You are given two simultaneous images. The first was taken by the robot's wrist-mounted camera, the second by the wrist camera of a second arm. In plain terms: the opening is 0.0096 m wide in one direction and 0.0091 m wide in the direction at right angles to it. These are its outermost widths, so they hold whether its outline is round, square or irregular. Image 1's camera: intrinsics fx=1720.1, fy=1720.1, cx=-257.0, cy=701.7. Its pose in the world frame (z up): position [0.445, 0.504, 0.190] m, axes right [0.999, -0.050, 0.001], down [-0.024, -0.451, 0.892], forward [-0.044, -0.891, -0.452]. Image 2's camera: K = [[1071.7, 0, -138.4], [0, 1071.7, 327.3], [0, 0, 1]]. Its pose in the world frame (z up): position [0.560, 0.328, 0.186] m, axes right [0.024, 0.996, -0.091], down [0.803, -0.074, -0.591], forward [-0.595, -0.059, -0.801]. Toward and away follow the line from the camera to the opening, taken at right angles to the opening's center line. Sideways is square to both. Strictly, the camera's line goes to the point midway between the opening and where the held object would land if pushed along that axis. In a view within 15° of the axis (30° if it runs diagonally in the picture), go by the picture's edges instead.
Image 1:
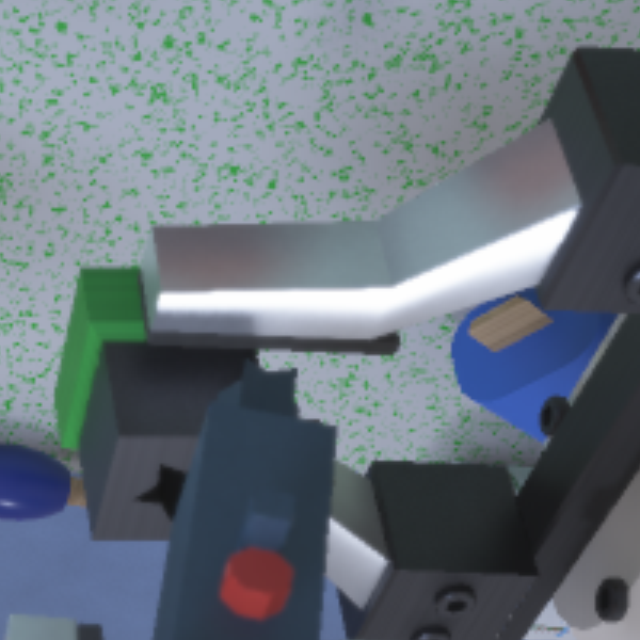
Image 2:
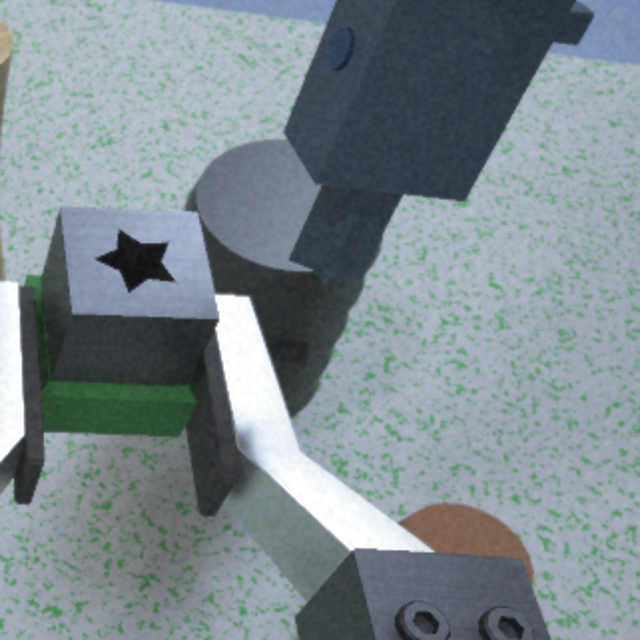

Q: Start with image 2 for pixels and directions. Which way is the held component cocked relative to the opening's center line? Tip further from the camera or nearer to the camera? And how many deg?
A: 16° nearer
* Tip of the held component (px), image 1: [262, 389]
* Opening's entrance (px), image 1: [180, 490]
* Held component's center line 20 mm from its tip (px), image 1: [243, 538]
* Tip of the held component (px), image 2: [323, 264]
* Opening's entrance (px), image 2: [137, 260]
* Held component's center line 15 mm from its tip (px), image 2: [381, 142]
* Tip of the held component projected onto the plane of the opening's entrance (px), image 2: [309, 288]
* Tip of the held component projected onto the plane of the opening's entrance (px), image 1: [255, 357]

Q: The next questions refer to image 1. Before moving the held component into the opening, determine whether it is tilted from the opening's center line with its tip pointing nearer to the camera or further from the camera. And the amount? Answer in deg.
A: 10° further

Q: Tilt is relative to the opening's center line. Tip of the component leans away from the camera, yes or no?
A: Yes

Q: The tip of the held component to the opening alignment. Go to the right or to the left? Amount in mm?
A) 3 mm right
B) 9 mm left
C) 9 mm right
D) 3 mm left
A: B

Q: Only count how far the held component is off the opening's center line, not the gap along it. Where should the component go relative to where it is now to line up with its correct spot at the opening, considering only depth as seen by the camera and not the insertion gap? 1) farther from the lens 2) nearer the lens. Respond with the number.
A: 1

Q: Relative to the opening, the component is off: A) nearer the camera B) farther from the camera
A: A
